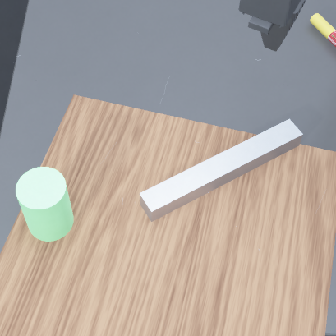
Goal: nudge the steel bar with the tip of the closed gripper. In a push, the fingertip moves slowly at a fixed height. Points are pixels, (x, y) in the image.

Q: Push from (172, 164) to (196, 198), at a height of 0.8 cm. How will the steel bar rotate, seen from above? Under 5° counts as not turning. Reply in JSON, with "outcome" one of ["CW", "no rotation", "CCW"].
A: {"outcome": "CCW"}
